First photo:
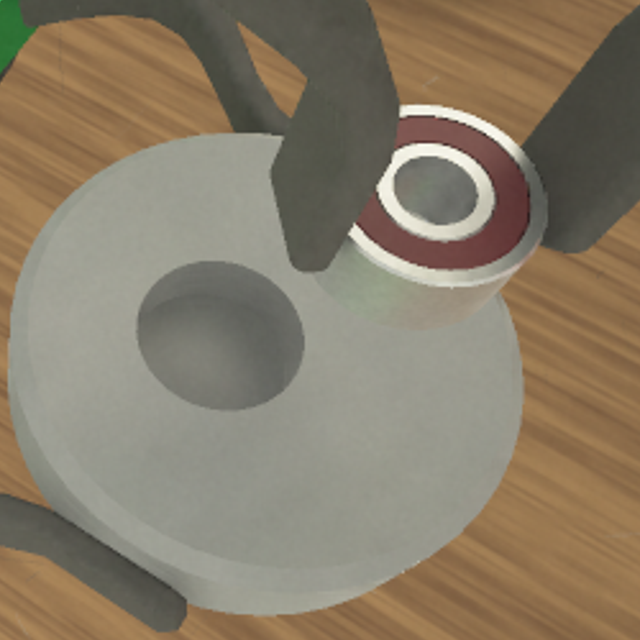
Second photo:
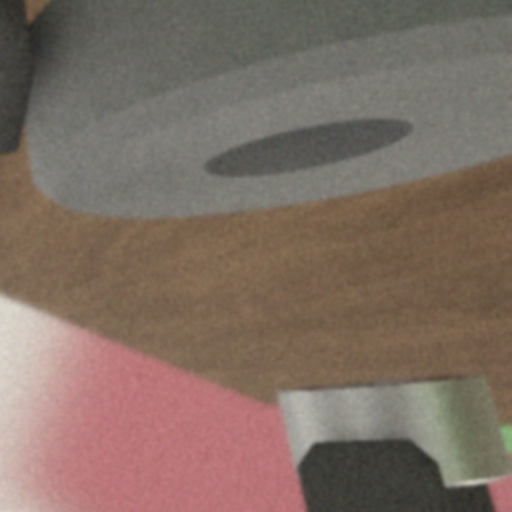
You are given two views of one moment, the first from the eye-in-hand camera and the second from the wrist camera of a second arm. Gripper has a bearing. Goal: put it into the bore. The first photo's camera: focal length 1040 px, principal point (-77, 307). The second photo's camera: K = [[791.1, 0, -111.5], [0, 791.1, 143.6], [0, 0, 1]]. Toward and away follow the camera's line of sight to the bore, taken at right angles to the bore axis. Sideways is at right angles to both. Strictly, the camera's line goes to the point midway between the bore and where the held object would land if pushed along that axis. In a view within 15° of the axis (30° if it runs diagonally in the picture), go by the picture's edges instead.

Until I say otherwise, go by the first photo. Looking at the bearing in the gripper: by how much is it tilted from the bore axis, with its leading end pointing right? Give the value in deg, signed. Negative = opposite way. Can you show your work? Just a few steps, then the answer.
Leading end at (399, 240)
10 mm back along its center line: (439, 183)
If it were straight, that would be at (441, 183)
The difference has a component of 1.1 px left
At about 12.38 px/mm, that's 1.1 / 12.38 = 0.1 mm
Its tail end leans asin(0.1 / 10) = 1° that way, so its leading end points right
=> 1

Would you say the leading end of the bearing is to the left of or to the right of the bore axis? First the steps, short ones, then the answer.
Leading end at (399, 240), bore at (219, 333)
Gap along the axis ≈ 23.0 mm
Pushed straight in, it lands at (328, 339)
Its miss has a component of 96.8 px right
Scale that way ≈ 9.07 px/mm
Offset = 96.8 / 9.07 = 10.7 mm
=> Right
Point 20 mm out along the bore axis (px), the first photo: (260, 249)
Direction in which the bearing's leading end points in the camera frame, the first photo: [0.07, 0.44, 0.90]
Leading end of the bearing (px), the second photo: (375, 383)
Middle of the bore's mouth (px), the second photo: (303, 150)
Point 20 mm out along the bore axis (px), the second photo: (356, 356)
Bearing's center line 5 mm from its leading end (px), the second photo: (389, 434)
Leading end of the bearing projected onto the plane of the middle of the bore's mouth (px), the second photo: (319, 171)
